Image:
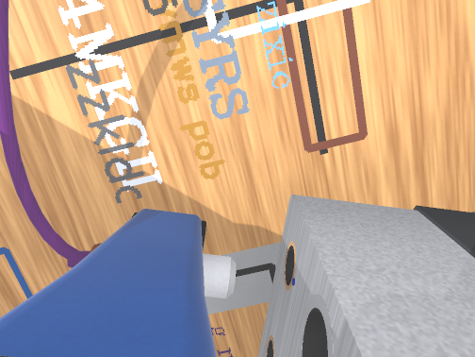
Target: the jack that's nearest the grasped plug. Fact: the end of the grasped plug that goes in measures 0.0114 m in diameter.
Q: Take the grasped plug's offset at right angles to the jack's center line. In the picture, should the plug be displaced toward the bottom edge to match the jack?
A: No

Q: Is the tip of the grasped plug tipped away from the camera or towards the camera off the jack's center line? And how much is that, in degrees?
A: 0°

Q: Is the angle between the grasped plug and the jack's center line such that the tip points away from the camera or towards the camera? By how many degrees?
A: 0°

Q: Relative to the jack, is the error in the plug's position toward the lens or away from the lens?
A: Toward the lens

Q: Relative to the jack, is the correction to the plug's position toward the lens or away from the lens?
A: Away from the lens
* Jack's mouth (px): [289, 265]
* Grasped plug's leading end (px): [234, 278]
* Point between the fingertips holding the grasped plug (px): [167, 256]
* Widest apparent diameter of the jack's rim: 40 px
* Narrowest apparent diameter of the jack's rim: 9 px
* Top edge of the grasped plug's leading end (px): [235, 263]
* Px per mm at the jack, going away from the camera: 0.7
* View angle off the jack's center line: 78°
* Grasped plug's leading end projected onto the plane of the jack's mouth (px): [291, 284]
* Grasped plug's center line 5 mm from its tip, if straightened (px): [216, 276]
